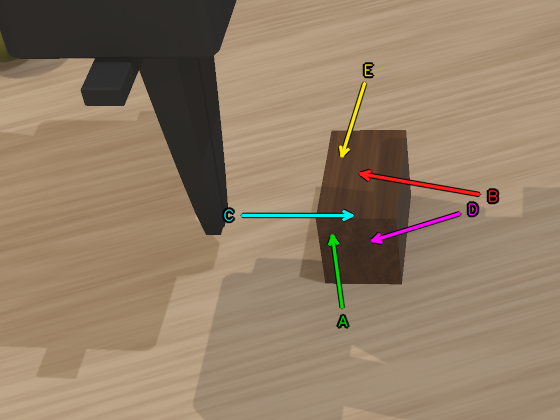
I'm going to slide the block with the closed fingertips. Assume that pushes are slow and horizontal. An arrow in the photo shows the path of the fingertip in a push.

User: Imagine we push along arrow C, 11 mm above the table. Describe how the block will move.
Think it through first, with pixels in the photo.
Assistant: The push goes from (242, 215) to (351, 215).
In the photo, it goes mostly right.
The center of mass is at (366, 206). Projected to the push's height, it's at (367, 215).
The push's line passes through the center of mass.
Pushing right, through the center of mass, slides it with almost no turn.
Answer: It slides along with almost no turn.
